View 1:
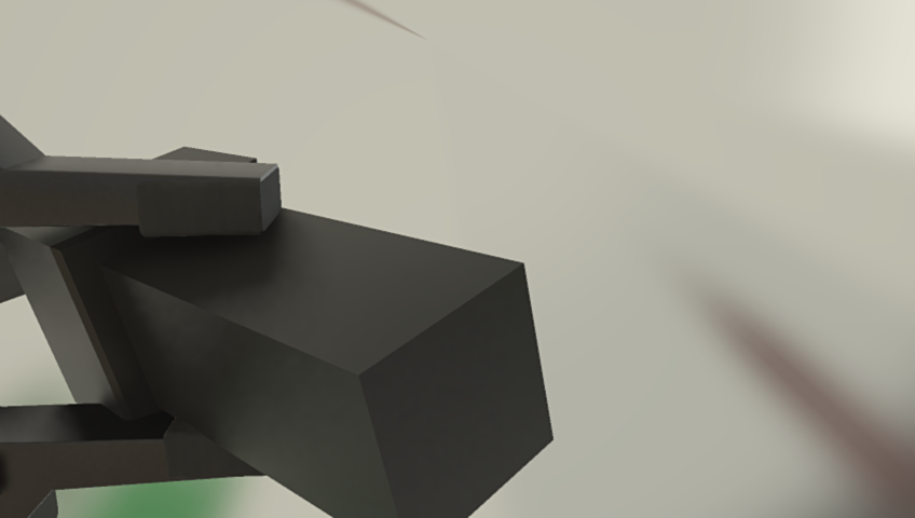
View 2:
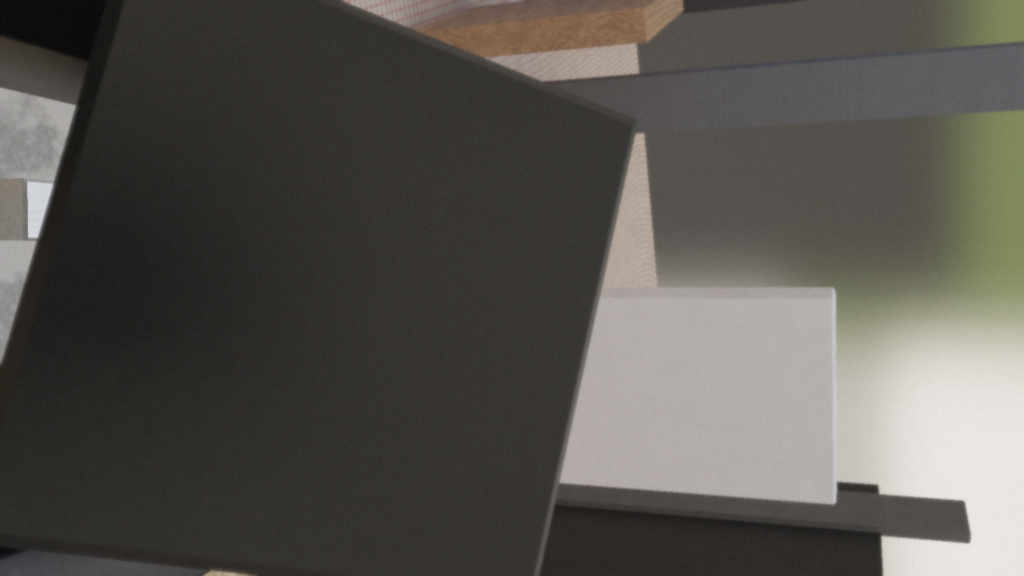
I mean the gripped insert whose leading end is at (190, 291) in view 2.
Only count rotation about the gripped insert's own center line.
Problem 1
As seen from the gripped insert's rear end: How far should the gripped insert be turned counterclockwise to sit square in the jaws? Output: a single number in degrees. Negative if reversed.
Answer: 14
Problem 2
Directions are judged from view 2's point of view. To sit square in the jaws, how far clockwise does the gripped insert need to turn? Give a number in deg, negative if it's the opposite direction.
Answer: -14
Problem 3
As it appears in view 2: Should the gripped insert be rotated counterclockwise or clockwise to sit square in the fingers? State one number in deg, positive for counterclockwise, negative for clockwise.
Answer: 14
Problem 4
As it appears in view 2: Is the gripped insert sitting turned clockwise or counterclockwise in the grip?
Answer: Clockwise
